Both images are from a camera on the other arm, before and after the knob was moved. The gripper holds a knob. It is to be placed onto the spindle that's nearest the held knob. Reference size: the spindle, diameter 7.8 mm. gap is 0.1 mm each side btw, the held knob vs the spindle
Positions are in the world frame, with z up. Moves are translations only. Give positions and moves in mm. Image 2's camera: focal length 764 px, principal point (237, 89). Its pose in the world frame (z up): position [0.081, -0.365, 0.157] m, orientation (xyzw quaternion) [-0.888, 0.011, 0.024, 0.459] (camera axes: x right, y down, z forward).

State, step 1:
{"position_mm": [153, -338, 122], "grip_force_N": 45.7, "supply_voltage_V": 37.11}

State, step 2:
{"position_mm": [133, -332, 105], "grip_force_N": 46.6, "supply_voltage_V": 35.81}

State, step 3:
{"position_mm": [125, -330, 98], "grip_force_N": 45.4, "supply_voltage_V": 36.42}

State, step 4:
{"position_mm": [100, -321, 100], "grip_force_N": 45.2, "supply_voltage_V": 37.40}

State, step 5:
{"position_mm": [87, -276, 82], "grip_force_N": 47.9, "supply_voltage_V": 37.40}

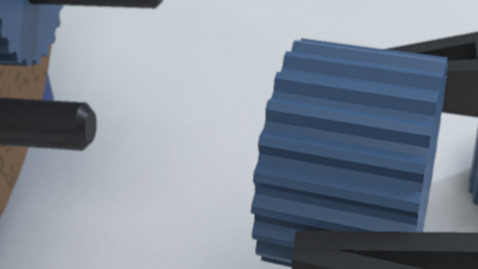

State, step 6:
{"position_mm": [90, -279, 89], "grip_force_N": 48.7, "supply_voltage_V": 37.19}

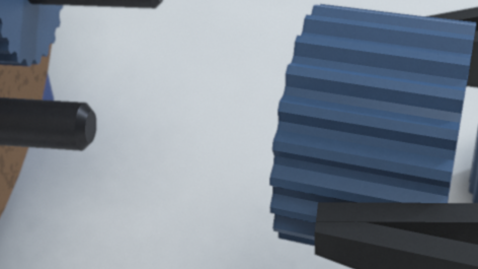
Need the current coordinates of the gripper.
[90, -279, 89]
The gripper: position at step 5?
[87, -276, 82]
